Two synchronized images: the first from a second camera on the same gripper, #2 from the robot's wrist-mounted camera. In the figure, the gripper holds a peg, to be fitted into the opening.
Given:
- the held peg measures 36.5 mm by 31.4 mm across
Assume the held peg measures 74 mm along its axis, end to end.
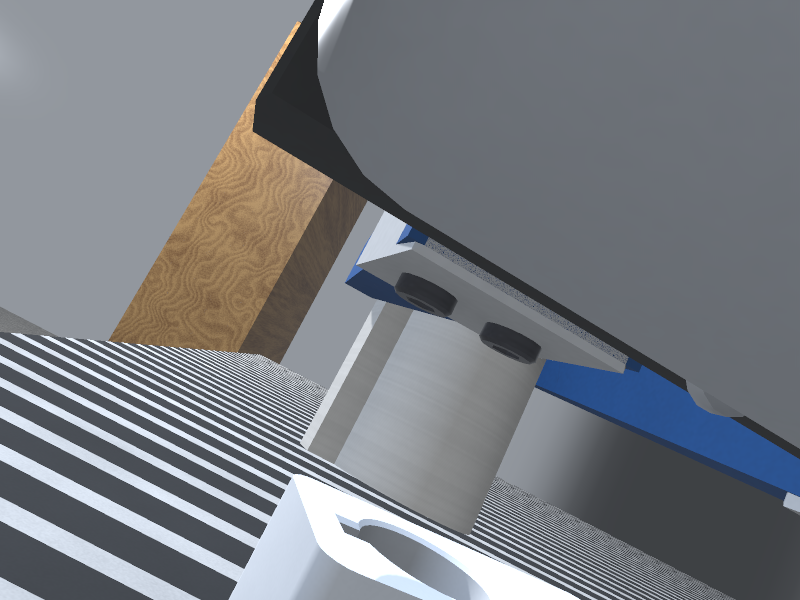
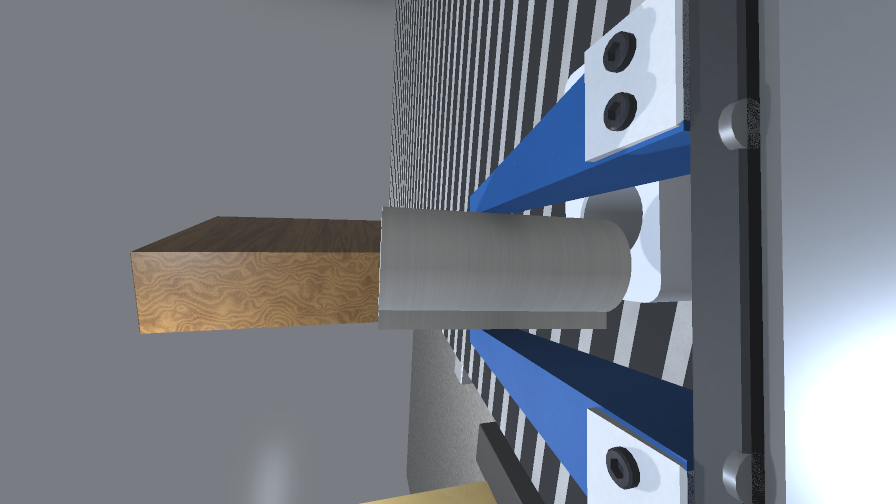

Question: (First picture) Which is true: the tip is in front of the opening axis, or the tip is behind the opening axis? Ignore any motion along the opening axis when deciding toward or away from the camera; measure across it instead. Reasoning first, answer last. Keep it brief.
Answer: The first picture: tip at [395, 493], opening at [426, 560]
The second picture: tip at [600, 265], opening at [607, 218]
Let g be the gap along the axis, d the offset away from the first picture's camera, and s the offset to the right in the first picture
s ≈ -11.4 mm
In the first picture it looks 7.5 mm out along the axis: 0.97 g + 0.23 d + 0.01 s = 7.5
In the second picture it looks 1.1 mm out along the axis: 0.77 g + 0.6 d - 0.2 s = 1.1
Solving: g = 12.0 mm, d = -17.3 mm
Answer: In front
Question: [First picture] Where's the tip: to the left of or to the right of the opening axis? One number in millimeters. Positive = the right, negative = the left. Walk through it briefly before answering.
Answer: Tip at [395, 493], opening at [426, 560]
Gap along the axis ≈ 11.7 mm
Pushed straight in, it lands at [368, 550]
Its miss has a component of 56.9 px to the left
Scale that way ≈ 5.01 px/mm
Offset = 56.9 / 5.01 = 11.4 mm
Answer: -11.4
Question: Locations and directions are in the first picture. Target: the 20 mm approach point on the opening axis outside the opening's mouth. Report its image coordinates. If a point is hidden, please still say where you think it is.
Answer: [466, 474]
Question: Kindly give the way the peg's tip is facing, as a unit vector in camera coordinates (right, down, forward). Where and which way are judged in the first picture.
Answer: [-0.45, 0.86, -0.24]
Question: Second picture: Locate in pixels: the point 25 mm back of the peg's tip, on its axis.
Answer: [531, 263]
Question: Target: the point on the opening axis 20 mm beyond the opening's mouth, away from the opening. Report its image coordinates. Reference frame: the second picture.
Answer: [561, 216]
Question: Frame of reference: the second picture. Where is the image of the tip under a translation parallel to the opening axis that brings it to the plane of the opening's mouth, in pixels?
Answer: [628, 265]
